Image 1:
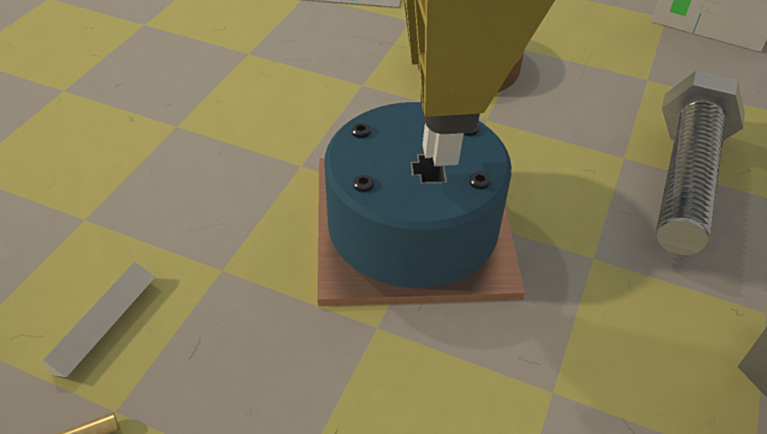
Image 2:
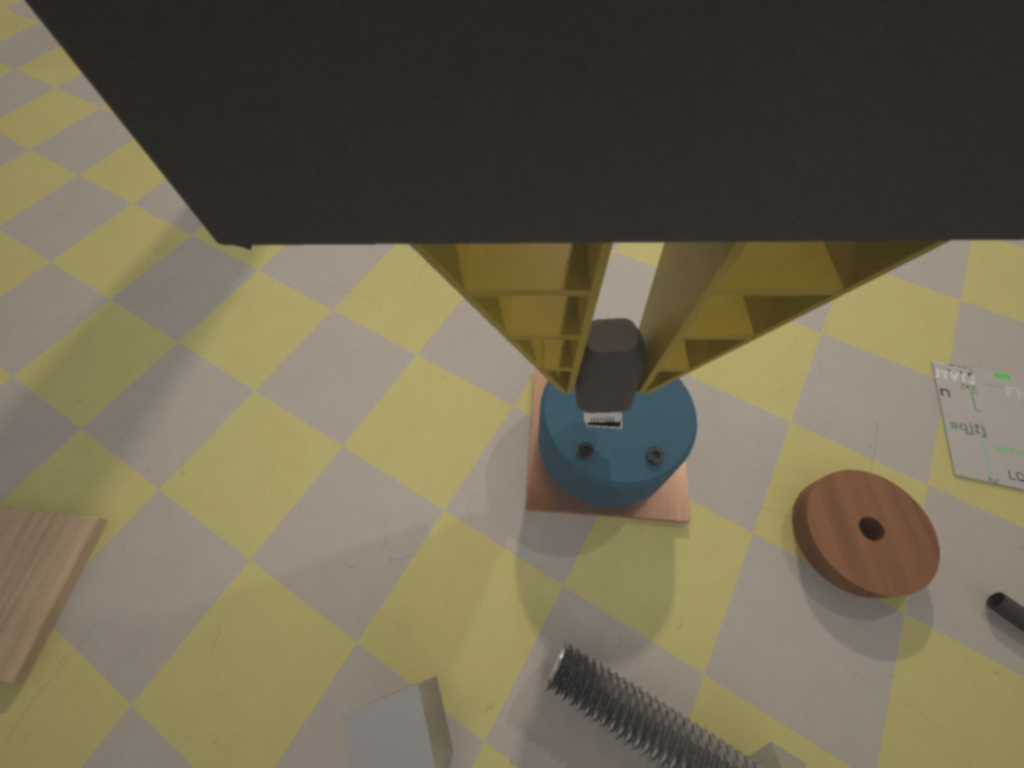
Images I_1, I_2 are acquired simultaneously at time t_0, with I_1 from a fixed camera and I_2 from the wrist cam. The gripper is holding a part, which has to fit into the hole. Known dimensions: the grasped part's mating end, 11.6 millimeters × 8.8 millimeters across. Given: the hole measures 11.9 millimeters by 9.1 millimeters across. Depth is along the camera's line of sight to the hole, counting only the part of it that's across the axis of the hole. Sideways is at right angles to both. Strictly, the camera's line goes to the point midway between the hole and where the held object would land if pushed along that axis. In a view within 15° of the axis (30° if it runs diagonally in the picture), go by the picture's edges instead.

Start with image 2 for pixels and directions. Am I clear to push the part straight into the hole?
Not yet. Tilt the part's rear end 4.7 deg right and 2.2 deg farther from the camera, pivoting on its tip. Turn it 3.7 deg clockwise, as seen from its rear end. Shift the part 1.4 mm right and 3.0 mm farther from the camera. Then slide it straight in.
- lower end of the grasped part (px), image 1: [443, 150]
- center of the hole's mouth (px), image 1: [431, 168]
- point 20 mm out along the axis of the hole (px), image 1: [436, 114]
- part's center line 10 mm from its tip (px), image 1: [446, 125]
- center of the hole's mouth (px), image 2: [603, 417]
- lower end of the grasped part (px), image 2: [601, 413]
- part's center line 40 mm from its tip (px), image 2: [609, 349]
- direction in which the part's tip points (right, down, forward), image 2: [0.12, 0.47, 0.87]
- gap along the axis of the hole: 8.7 mm
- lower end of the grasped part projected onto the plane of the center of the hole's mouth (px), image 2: [597, 423]
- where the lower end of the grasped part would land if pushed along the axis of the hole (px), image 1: [440, 173]
